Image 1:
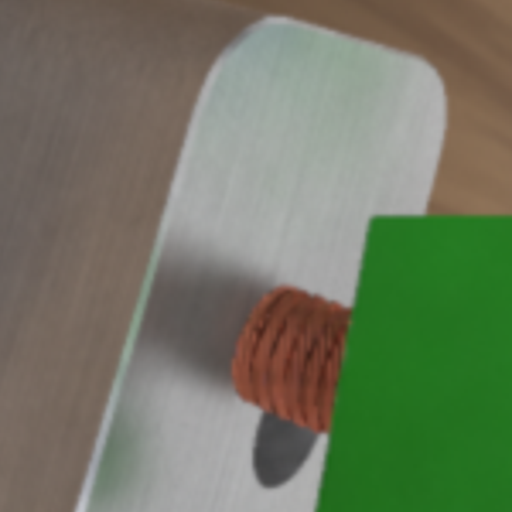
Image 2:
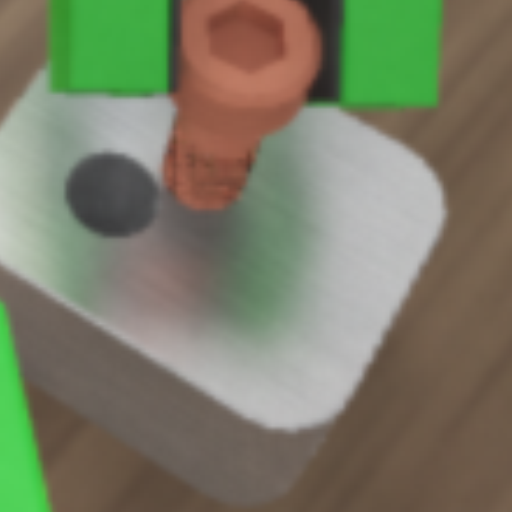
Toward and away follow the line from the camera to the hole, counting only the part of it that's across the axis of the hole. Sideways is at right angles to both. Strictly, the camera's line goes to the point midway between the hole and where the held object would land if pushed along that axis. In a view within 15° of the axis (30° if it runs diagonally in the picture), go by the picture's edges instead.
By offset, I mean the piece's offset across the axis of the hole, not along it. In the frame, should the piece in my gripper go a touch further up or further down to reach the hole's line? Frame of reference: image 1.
down

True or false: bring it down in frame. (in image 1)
True

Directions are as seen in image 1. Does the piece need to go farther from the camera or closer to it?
Farther from the camera, by 9.8 mm.
